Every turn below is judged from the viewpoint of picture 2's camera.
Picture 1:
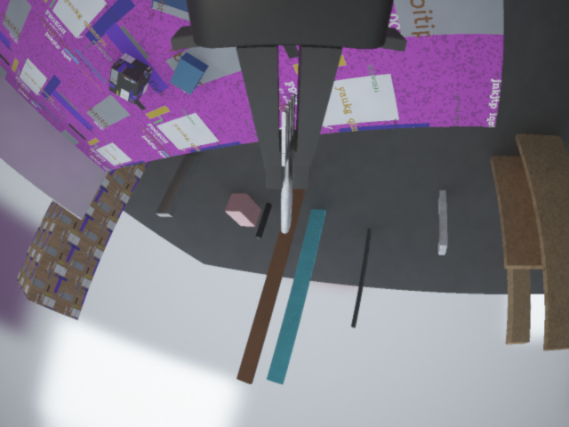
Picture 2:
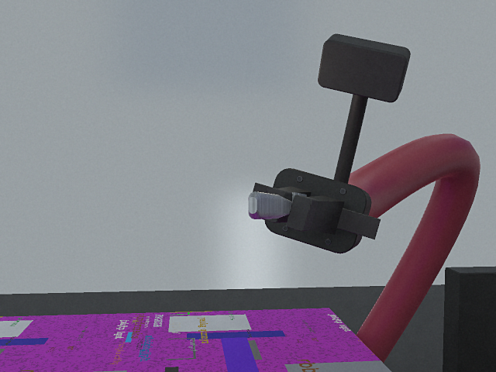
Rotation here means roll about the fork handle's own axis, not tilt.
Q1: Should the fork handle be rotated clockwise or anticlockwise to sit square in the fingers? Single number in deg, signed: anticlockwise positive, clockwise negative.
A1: -16
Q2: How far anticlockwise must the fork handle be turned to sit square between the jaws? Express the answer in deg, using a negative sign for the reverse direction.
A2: -16
